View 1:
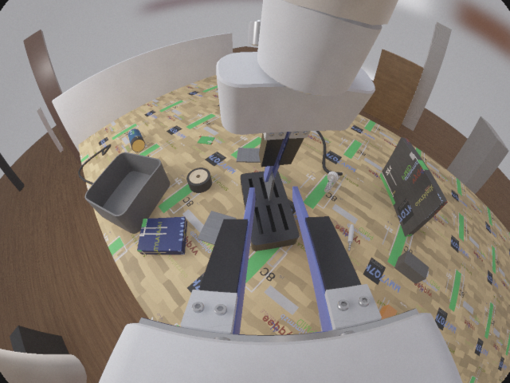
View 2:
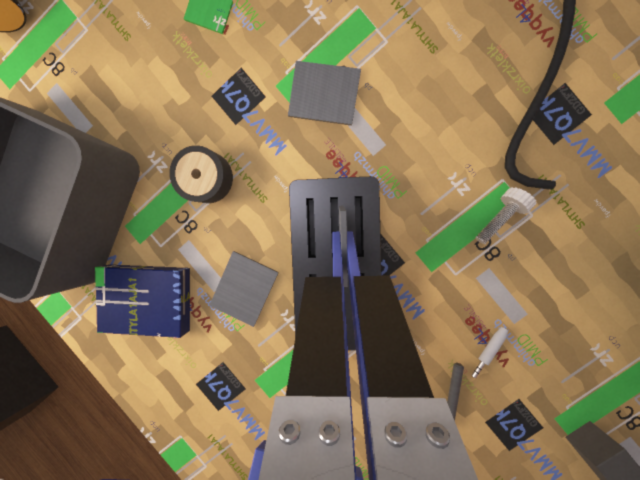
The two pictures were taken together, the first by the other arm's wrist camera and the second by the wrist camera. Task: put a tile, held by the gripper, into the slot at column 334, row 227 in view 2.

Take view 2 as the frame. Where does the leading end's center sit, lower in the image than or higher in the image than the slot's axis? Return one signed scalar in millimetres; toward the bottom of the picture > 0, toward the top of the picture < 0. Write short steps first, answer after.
Leading end at (341, 234), slot at (334, 227)
Gap along the axis ≈ 2.3 mm
Pushed straight in, it lands at (341, 234)
Its miss has a component of 7.1 px toward the bottom of the picture
Scale that way ≈ 1.44 px/mm
Offset = 7.1 / 1.44 = 4.9 mm
Answer: 4.9
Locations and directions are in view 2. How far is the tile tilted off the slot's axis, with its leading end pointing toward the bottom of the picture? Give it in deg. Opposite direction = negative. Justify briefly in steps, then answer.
Leading end at (341, 234)
30 mm back along its center line: (343, 243)
If it were straight, that would be at (342, 237)
The difference has a component of 5.4 px toward the bottom of the picture
At about 1.73 px/mm, that's 5.4 / 1.73 = 3.1 mm
Its back end leans asin(3.1 / 30) = 6° that way, so its leading end points toward the top of the picture
Answer: -6
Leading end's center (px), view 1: (267, 188)
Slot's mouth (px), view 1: (263, 187)
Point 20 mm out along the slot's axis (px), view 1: (263, 178)
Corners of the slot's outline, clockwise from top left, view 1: (258, 177), (262, 177), (267, 198), (264, 199)
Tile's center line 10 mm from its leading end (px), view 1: (267, 184)
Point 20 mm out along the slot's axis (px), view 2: (334, 228)
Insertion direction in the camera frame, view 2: [0.08, -0.07, 0.99]
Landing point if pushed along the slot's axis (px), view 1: (266, 189)
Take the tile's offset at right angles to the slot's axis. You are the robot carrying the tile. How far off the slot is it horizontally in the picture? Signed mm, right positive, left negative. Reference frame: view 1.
+5.7 mm
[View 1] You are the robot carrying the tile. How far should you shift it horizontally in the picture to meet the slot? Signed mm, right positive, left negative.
-5.7 mm
